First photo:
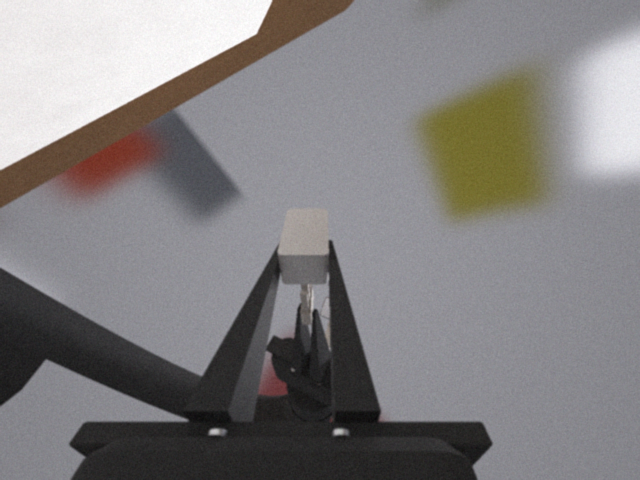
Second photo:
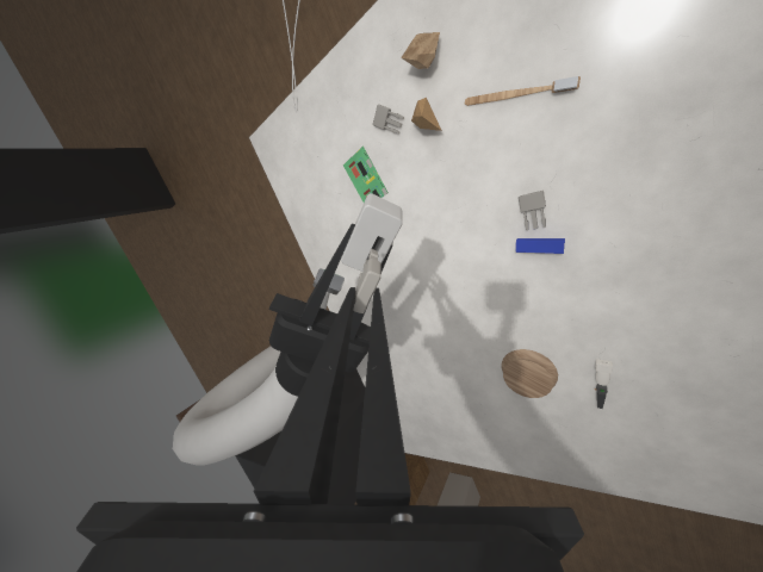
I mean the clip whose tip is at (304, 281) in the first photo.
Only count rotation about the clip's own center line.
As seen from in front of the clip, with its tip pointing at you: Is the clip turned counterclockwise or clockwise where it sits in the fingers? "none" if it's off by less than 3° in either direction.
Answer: counterclockwise

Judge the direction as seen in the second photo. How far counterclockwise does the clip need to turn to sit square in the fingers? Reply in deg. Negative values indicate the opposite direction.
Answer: +23
